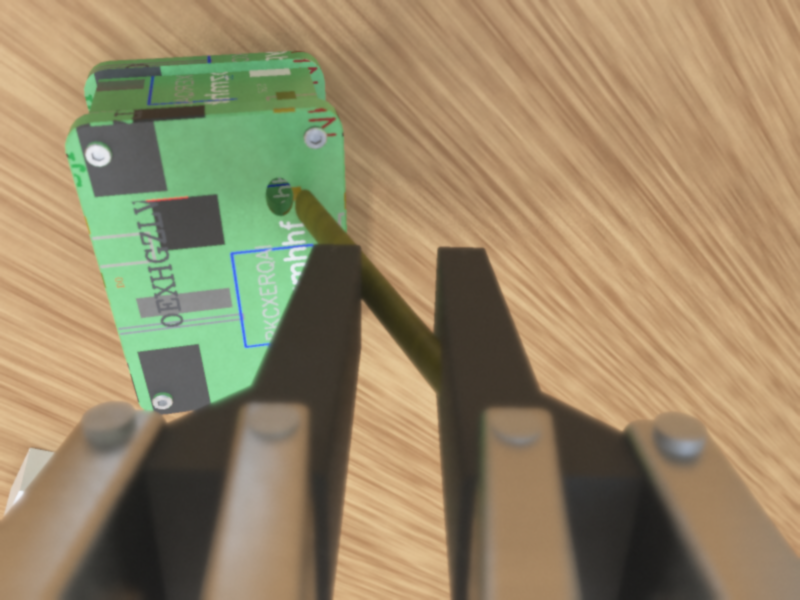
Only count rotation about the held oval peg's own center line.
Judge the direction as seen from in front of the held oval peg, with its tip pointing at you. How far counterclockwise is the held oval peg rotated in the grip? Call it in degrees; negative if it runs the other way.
-4
